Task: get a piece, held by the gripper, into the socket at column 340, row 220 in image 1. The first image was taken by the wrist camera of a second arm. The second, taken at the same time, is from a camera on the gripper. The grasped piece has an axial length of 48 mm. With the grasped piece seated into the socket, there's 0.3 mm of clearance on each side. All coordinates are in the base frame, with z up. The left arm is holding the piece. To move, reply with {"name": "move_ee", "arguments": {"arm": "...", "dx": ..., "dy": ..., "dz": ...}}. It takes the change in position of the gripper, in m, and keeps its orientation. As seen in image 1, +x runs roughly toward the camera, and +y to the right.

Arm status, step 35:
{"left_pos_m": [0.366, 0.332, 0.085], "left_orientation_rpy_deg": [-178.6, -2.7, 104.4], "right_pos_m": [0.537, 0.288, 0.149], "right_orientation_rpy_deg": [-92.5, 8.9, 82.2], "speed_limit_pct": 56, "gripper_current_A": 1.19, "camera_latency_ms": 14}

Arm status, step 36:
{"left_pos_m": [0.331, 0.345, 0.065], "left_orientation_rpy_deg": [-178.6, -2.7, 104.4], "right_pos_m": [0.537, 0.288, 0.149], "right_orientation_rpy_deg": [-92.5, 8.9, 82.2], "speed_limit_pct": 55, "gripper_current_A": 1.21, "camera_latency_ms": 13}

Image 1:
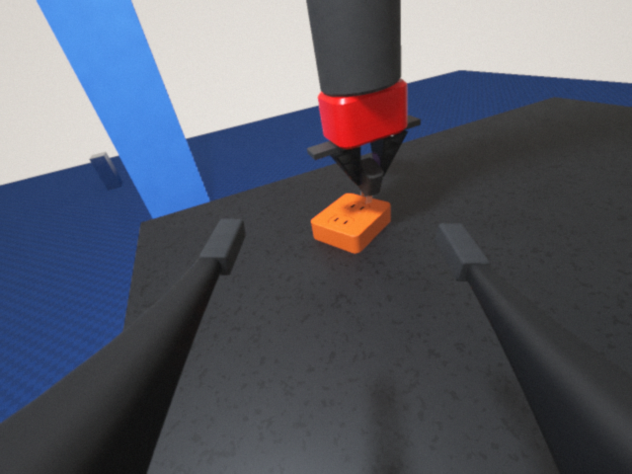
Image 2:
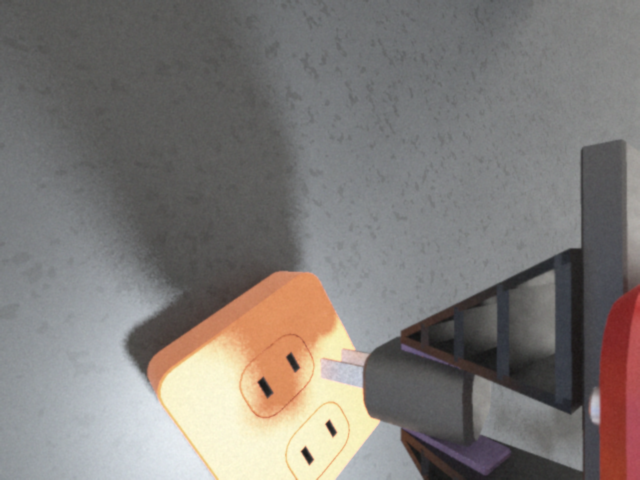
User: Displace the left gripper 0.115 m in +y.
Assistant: {"name": "move_ee", "arguments": {"arm": "left", "dx": 0.000, "dy": 0.115, "dz": 0.000}}
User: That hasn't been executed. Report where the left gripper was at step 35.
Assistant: [0.366, 0.332, 0.085]
